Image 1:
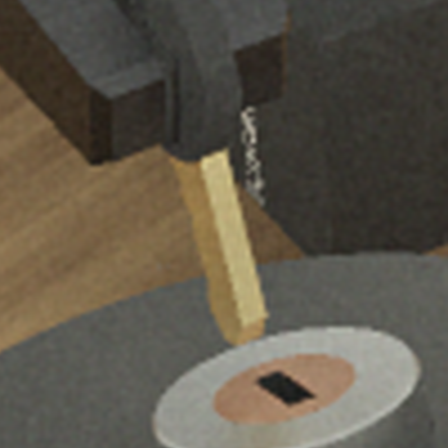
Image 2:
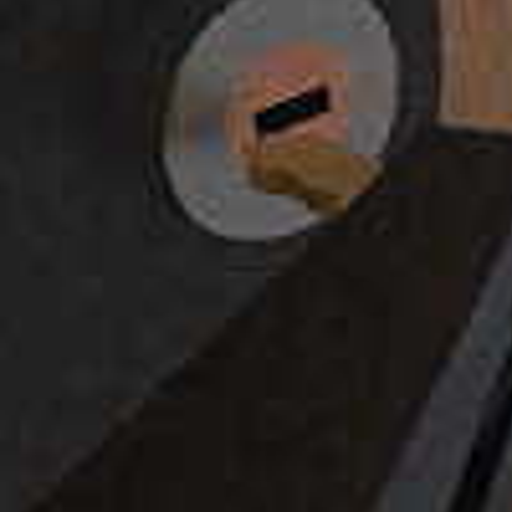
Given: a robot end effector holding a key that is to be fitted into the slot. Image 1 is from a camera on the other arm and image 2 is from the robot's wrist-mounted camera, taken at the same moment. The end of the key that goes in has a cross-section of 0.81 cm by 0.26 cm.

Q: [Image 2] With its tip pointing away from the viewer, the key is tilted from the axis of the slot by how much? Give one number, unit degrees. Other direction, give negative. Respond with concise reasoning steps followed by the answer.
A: Tip at (256, 152)
10 mm back along its center line: (332, 187)
If it were straight, that would be at (333, 187)
The difference has a component of 0.5 px toward the viewer
At about 8.4 px/mm, that's 0.5 / 8.4 = 0.1 mm
Its back end leans asin(0.1 / 10) = 1° that way, so its tip points away from the viewer
Final answer: 1
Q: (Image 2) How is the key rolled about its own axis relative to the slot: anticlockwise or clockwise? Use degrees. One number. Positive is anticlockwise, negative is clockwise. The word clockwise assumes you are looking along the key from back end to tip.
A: 2
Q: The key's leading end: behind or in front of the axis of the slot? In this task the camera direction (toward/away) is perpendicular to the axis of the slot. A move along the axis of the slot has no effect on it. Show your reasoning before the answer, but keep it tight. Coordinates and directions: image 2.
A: Image 2: tip at (256, 152), slot at (292, 111)
Image 1: tip at (243, 338), slot at (284, 388)
Let g be the gap along the axis, d the offset away from image 2's camera, and s the offset downward in image 2
s ≈ 4.7 mm
In image 2 it looks -1.2 mm out along the axis: 0.69 g + 0.72 d - 0.02 s = -1.2
In image 1 it looks 5.7 mm out along the axis: 0.91 g - 0.39 d + 0.15 s = 5.7
Solving: g = 3.4 mm, d = -4.8 mm
Final answer: In front
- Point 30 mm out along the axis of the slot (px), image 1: (211, 99)
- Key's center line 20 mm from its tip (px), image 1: (194, 150)
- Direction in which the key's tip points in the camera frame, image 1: [0.23, 0.90, 0.37]
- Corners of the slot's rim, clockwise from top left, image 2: (252, 113), (327, 83), (330, 110), (256, 141)
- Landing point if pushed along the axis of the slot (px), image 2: (231, 140)
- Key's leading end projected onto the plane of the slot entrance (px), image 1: (251, 369)
